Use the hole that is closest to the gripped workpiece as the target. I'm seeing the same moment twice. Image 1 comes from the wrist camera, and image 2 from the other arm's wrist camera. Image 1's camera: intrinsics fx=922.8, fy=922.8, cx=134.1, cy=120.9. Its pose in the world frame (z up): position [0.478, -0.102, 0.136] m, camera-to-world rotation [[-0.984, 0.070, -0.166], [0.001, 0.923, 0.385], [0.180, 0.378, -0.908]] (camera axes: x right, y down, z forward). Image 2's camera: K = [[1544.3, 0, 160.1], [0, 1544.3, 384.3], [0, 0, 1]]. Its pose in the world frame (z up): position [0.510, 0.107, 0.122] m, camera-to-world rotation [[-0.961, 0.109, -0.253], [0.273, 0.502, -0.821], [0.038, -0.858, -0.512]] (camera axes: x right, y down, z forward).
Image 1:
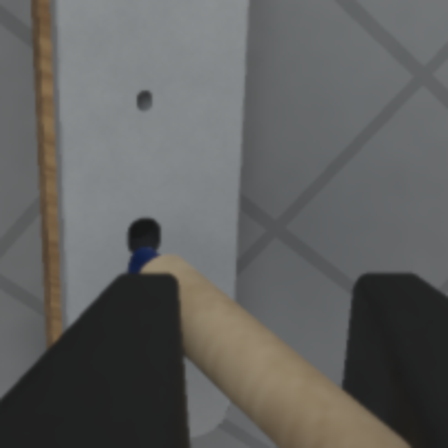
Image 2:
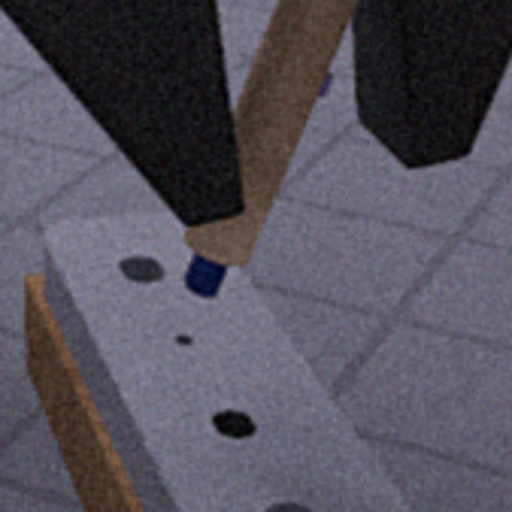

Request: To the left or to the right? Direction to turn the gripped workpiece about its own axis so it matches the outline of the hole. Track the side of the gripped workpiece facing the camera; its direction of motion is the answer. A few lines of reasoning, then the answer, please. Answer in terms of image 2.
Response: Across its tip, its midline runs from [183, 283] to [215, 293]
Matched to the hole, that would run from [184, 284] to [214, 291]
So it's rolled about 12° to the left
Answer: right

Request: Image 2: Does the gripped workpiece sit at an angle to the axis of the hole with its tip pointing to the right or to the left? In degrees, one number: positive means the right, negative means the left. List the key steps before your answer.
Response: Tip at [199, 288]
30 mm back along its center line: [300, 42]
If it were straight, that would be at [214, 32]
The difference has a component of 87.5 px to the right
At about 9.48 px/mm, that's 87.5 / 9.48 = 9.2 mm
Its back end leans asin(9.2 / 30) = 18° that way, so its tip points to the left
Answer: -18

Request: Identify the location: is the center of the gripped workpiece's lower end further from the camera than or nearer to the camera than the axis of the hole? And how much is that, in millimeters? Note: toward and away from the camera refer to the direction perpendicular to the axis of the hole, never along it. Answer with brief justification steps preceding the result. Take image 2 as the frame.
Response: Image 2: tip at [199, 288], hole at [234, 424]
Image 1: tip at [140, 266], hole at [144, 237]
Let g be the gap along the axis, d the offset away from image 2's camera, and s the offset to the right in image 2
s ≈ -5.0 mm
In image 2 it looks 15.2 mm out along the axis: 0.85 g + 0.53 d + 0.01 s = 15.2
In image 1 it looks 3.1 mm out along the axis: 0.52 g - 0.67 d + 0.52 s = 3.1
Solving: g = 15.7 mm, d = 3.7 mm
Answer: 3.7 mm further

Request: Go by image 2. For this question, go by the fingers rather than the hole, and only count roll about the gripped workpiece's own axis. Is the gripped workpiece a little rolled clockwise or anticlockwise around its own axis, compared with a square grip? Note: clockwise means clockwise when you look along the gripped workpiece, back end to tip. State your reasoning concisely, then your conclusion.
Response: Across its tip, its midline runs from [183, 283] to [215, 293]
Square in the fingers, that would run from [184, 284] to [214, 291]
So it's rolled about 12° clockwise
Answer: clockwise

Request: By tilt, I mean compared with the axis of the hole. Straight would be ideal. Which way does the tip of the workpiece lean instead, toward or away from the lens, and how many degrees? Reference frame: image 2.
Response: Toward the lens, 7°
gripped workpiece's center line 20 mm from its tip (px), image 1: [236, 352]
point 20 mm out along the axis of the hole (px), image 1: [175, 319]
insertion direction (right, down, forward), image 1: [-0.18, -0.38, 0.91]
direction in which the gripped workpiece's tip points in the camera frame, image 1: [-0.50, -0.32, 0.81]
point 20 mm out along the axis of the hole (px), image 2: [245, 271]
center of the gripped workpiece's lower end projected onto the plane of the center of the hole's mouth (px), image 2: [193, 404]
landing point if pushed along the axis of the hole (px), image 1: [119, 207]

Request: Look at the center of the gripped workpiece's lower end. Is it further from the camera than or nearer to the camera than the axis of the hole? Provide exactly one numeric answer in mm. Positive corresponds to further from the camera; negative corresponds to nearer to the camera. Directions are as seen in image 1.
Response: -6.0

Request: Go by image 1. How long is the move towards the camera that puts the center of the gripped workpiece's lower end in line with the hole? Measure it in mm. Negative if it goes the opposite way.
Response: -6.0
